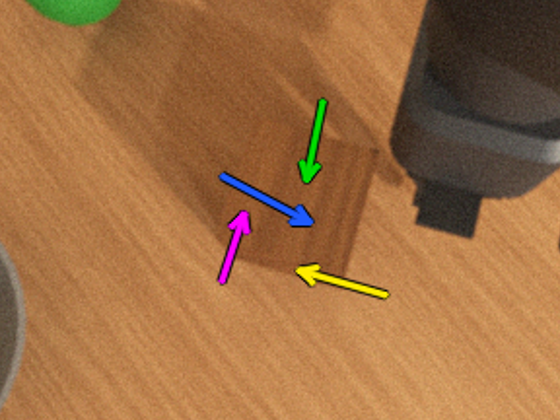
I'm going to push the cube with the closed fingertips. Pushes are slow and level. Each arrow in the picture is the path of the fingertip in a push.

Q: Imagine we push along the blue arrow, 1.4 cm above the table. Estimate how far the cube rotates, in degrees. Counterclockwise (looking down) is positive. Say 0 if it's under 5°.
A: 0
